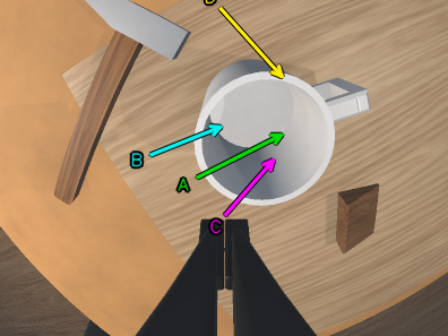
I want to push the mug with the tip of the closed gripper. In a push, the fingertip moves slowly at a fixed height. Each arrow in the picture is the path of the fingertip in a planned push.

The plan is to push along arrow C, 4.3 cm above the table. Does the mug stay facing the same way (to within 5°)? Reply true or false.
false
